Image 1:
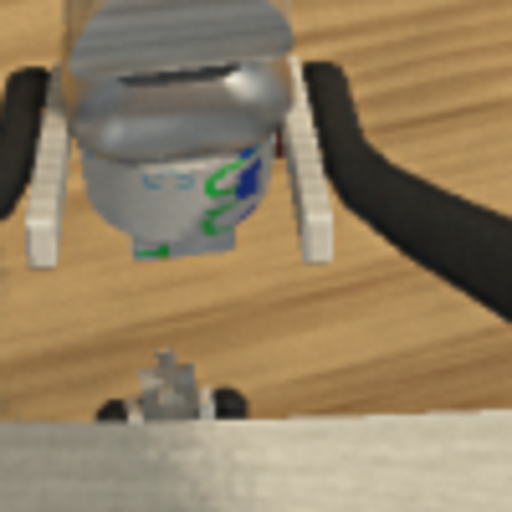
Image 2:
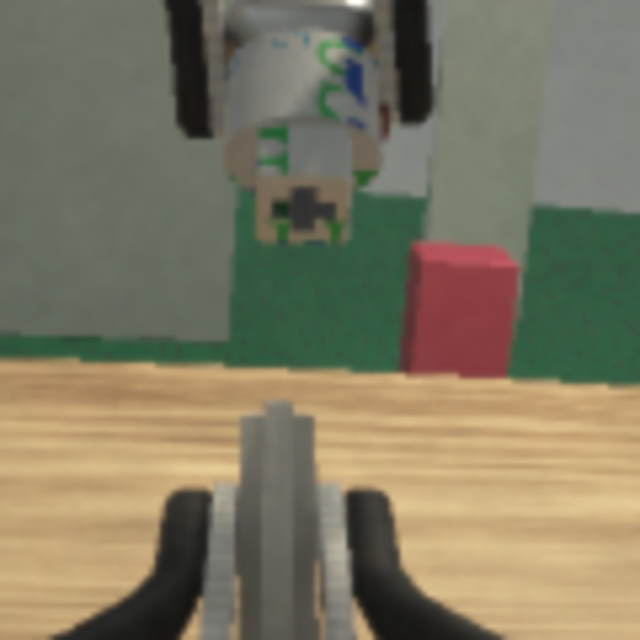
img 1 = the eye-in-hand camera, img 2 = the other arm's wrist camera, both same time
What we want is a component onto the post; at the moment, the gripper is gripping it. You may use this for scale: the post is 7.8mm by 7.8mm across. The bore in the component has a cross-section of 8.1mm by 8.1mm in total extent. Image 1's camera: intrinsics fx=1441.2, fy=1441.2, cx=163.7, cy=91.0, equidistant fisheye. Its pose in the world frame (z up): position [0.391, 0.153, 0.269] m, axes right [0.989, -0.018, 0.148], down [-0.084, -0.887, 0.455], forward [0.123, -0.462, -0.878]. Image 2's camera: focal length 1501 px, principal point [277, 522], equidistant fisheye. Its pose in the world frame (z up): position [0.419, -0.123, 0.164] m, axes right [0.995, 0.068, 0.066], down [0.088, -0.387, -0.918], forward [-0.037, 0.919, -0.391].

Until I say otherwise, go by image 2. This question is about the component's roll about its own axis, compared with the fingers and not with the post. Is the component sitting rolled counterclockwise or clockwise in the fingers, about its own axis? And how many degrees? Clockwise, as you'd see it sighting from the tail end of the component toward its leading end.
counterclockwise, 6°
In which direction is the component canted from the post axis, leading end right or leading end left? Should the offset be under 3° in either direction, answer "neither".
neither
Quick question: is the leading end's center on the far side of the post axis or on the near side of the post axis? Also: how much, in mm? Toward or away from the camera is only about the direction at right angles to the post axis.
far side, 8 mm
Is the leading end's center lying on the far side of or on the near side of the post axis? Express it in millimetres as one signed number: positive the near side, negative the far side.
-8
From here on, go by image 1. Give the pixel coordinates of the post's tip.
[167, 373]
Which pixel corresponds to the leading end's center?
[178, 210]
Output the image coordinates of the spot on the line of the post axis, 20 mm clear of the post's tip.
[163, 326]
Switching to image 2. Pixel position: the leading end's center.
[302, 210]
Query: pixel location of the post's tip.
[277, 417]
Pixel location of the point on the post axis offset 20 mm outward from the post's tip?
[277, 277]
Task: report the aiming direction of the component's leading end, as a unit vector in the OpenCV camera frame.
[-0.01, 0.84, -0.55]
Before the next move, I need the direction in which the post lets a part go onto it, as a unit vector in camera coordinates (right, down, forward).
[0.00, 0.84, -0.55]
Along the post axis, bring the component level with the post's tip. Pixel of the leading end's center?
[306, 459]
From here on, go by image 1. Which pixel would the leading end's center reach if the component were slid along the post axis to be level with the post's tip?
[183, 319]
